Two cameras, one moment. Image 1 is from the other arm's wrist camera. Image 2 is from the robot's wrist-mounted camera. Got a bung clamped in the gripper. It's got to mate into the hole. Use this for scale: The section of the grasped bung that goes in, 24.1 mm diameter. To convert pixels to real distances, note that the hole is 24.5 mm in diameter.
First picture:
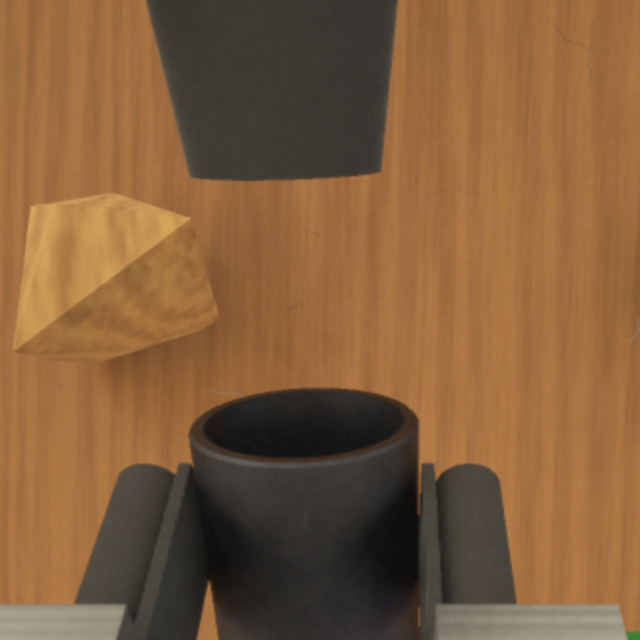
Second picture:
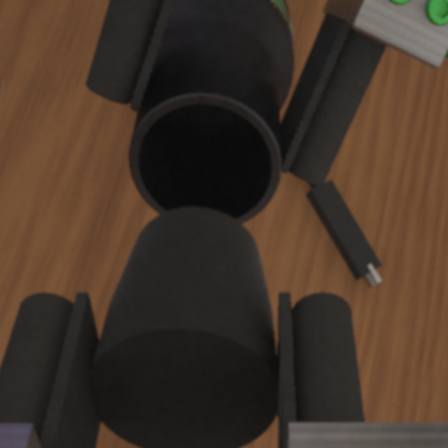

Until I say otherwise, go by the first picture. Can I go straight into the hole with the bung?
Yes. It's lined up and straight, so push it straight in.

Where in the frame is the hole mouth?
(304, 420)

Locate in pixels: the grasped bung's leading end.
(286, 173)

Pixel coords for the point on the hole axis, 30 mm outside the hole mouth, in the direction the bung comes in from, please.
(284, 146)

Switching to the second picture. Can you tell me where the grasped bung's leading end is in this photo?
(197, 261)

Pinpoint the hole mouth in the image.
(205, 168)

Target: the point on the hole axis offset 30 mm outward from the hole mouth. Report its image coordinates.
(196, 271)

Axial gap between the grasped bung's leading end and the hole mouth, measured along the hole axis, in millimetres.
27.5 mm

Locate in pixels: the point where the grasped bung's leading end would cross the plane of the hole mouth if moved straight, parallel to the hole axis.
(205, 168)

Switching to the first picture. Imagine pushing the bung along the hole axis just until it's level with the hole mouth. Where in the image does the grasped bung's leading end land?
(304, 420)

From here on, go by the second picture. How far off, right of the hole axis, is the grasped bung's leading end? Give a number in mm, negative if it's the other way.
0.0
